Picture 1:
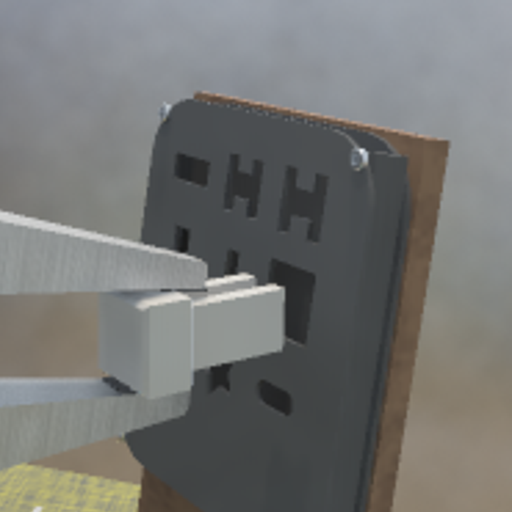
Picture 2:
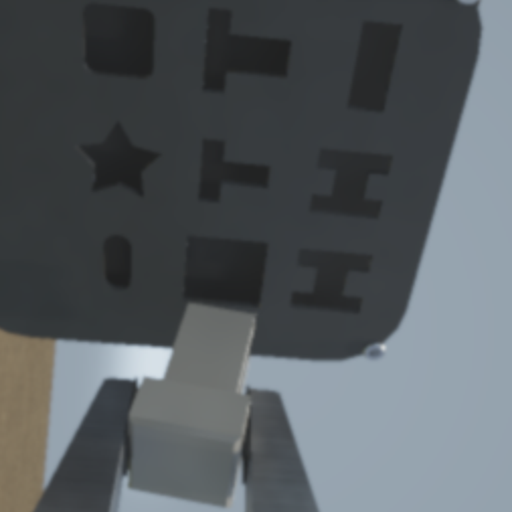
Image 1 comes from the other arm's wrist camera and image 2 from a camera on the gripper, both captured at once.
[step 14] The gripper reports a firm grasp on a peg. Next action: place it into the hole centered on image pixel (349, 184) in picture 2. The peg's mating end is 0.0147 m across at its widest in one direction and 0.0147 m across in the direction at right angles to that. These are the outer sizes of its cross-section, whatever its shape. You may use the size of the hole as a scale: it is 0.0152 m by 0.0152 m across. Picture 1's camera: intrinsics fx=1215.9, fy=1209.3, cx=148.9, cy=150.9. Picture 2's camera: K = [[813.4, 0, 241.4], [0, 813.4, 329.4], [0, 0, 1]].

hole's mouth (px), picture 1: [242, 185]
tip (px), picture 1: [265, 310]
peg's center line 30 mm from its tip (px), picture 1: [157, 332]
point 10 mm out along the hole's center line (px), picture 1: [211, 184]
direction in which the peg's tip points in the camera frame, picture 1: [0.84, -0.09, 0.53]
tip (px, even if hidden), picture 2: [219, 332]
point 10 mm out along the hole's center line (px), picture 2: [354, 208]
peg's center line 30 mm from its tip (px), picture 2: [191, 429]
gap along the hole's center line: 12.4 mm
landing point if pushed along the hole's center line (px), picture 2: [221, 299]
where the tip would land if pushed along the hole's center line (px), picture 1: [307, 310]
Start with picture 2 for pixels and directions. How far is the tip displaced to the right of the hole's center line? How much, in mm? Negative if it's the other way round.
-29.9
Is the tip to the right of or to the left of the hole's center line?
left
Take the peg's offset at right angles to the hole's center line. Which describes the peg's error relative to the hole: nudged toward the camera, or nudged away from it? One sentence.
It's nudged away from the camera.
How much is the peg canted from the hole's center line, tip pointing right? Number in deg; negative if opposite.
8.9
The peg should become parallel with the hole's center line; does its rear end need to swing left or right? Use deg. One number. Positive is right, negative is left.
8.9
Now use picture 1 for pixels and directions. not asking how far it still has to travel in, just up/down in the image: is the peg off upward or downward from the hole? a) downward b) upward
a
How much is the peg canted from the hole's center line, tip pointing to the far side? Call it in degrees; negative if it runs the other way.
0.3
